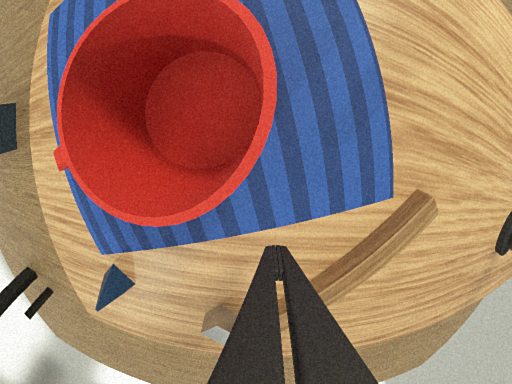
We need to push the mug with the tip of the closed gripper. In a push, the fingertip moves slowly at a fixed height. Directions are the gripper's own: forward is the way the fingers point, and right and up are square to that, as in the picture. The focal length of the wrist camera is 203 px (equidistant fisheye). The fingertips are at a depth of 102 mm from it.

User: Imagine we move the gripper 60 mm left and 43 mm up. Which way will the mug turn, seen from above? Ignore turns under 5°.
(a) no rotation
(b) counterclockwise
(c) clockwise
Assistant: c
